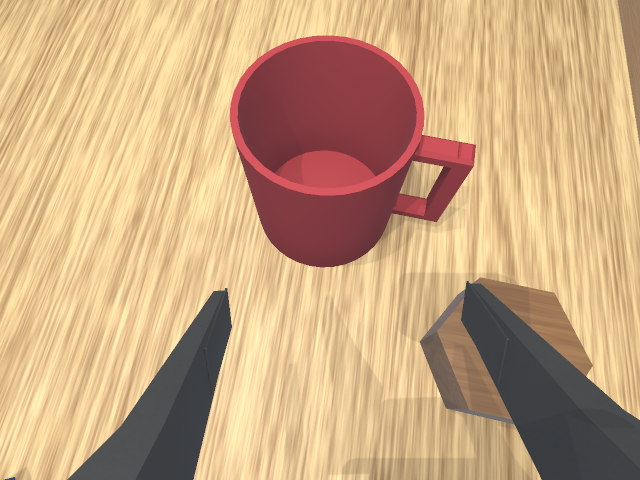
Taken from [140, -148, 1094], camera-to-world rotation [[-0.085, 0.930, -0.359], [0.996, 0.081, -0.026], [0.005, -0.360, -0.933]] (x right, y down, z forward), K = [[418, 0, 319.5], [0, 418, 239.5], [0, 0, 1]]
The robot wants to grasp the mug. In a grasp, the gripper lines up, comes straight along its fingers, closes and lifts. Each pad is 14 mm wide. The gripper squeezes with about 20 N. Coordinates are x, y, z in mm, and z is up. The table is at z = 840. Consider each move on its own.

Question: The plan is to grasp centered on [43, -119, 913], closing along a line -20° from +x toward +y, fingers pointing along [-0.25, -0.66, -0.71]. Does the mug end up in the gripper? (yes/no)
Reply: yes

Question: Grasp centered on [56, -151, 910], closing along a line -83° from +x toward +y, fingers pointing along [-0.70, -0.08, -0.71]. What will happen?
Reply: It slips out as the fingers close.

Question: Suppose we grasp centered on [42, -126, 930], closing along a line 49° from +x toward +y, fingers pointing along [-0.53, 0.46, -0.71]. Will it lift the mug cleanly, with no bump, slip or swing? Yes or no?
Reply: Yes

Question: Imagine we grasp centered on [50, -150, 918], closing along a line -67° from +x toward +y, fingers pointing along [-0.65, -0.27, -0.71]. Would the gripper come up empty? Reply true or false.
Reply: true

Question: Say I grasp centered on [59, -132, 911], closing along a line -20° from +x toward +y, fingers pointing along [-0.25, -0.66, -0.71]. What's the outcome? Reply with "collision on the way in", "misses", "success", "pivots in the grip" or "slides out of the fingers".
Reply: collision on the way in

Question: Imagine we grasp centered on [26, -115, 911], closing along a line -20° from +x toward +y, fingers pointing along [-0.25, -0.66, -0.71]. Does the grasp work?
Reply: Yes

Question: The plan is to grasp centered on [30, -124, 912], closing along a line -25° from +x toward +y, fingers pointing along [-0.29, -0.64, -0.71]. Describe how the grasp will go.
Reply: It's held firmly, and lifts cleanly.

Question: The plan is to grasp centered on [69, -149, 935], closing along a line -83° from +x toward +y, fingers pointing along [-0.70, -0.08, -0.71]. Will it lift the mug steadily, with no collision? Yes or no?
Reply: No

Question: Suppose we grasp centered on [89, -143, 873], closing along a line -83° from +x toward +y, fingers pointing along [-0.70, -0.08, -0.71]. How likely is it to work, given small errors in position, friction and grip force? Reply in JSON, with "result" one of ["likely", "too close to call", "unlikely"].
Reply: {"result": "unlikely"}
